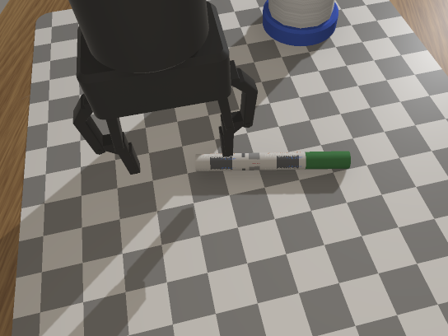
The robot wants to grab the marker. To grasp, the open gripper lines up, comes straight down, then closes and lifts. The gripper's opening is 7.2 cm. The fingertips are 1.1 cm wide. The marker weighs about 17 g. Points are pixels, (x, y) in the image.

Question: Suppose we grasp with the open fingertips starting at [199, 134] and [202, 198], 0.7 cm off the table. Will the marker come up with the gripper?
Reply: Yes
